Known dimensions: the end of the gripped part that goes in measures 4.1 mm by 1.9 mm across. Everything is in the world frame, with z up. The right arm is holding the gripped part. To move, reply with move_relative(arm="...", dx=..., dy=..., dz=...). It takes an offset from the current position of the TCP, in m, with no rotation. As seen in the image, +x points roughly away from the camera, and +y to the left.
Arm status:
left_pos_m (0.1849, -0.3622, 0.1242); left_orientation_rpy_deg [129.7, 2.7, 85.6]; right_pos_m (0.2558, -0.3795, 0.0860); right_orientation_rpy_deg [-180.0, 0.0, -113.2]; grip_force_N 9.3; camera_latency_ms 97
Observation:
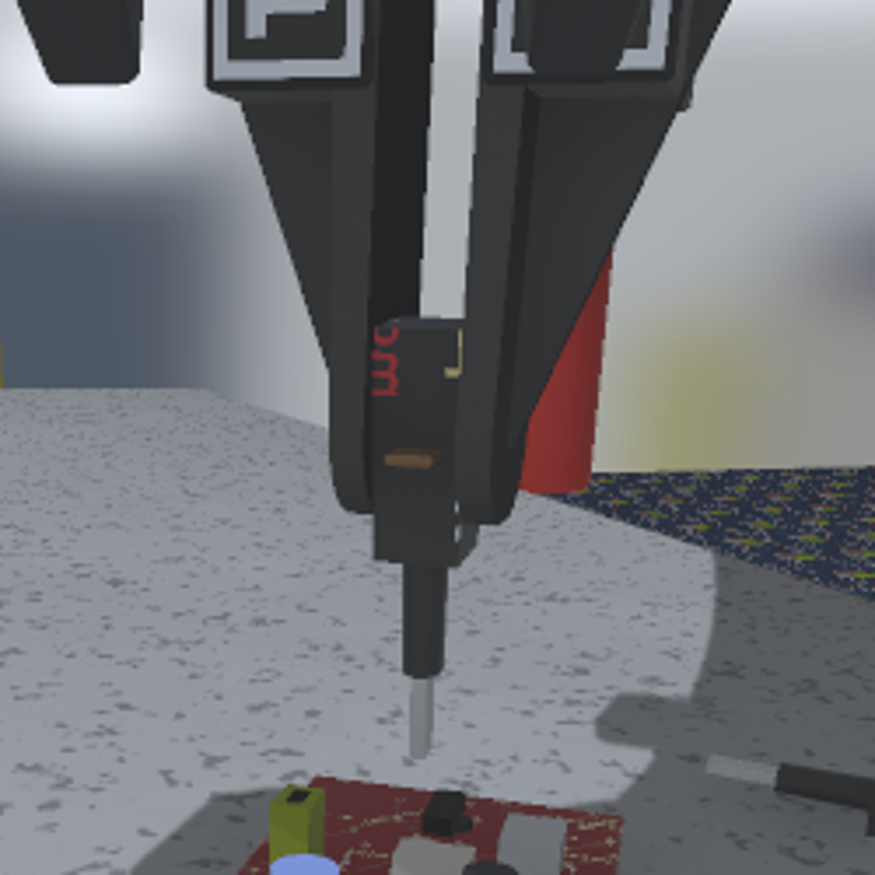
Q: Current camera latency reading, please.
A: 97 ms

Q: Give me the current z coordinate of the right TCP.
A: 0.0860

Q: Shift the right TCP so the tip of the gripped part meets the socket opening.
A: move_relative(arm="right", dx=0.0032, dy=0.0144, dz=-0.0071)
